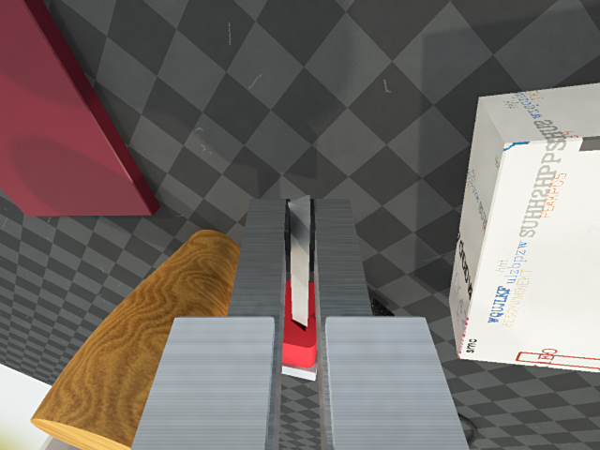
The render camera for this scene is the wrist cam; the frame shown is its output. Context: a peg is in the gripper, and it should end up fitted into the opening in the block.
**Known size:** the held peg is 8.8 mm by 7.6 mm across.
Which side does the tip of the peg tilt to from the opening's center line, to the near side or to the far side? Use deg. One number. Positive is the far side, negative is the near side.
0

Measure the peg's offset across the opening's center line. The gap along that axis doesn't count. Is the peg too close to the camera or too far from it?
Too close

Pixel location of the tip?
[302, 318]

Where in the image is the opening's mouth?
[301, 321]

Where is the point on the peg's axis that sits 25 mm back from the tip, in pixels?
[302, 289]

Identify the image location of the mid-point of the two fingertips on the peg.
[299, 219]

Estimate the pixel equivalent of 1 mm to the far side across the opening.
1.7

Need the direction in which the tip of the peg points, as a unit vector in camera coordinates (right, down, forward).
[0.00, 0.74, 0.67]

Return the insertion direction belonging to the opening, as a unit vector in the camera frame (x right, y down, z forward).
[0.00, 0.75, 0.66]

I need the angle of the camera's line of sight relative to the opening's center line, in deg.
31

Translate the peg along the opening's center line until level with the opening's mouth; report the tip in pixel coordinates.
[302, 328]

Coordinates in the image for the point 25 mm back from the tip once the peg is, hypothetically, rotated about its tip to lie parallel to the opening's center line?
[302, 288]
